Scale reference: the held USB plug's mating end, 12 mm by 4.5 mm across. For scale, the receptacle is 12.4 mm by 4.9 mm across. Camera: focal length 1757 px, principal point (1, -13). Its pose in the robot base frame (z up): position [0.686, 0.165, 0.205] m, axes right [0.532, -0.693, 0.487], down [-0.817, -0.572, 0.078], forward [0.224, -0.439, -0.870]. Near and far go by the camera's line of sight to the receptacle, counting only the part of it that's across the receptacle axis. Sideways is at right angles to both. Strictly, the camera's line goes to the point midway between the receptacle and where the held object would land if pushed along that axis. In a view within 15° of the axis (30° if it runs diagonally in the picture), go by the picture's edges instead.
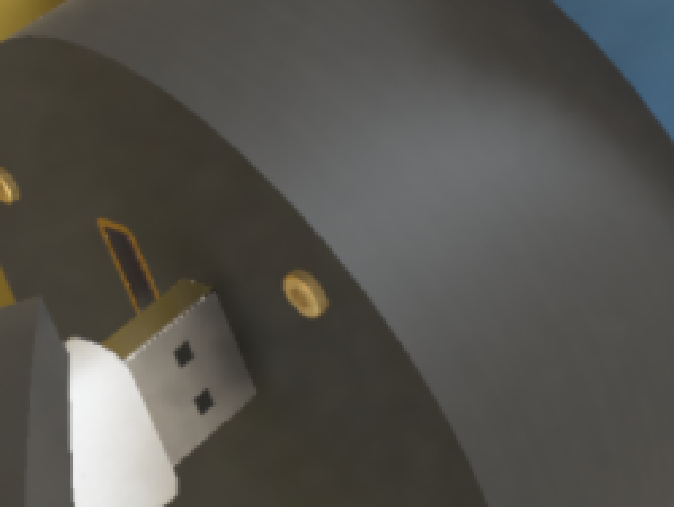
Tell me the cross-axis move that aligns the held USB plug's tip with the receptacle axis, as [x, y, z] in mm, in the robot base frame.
[0.3, 0.5, -15.6]
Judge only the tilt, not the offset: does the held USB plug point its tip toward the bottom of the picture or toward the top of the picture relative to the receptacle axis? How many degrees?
Up, 2 degrees
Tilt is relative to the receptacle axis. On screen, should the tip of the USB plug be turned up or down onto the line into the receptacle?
down
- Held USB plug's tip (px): (222, 334)
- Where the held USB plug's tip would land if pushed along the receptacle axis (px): (235, 324)
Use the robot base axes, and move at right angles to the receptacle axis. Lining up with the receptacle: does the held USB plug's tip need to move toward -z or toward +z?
-z
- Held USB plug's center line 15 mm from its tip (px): (102, 434)
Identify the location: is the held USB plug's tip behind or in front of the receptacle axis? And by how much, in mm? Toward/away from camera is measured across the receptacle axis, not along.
In front, 13 mm
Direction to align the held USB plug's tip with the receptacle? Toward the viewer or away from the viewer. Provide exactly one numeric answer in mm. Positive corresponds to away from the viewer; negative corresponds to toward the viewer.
13
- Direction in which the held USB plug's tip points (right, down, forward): [0.75, -0.49, 0.44]
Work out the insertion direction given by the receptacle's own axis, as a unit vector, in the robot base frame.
[0.90, -0.44, 0.00]
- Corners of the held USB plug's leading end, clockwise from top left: (184, 275), (216, 286), (260, 393), (227, 380)
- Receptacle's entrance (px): (138, 281)
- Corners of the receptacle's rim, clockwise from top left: (101, 224), (129, 233), (174, 338), (147, 326)
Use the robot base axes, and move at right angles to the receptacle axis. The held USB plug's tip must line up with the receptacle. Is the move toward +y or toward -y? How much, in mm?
+y, 1 mm
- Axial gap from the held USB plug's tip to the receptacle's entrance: 2 mm
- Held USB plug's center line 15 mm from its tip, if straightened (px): (96, 430)
